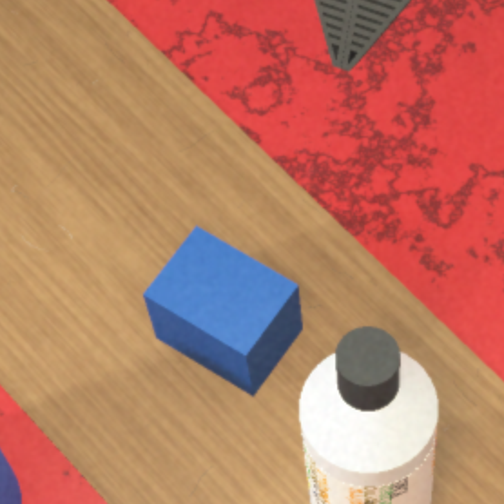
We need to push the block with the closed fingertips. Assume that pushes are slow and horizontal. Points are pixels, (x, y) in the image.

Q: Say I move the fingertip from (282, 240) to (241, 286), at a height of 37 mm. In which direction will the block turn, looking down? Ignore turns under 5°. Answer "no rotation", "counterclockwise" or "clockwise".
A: no rotation
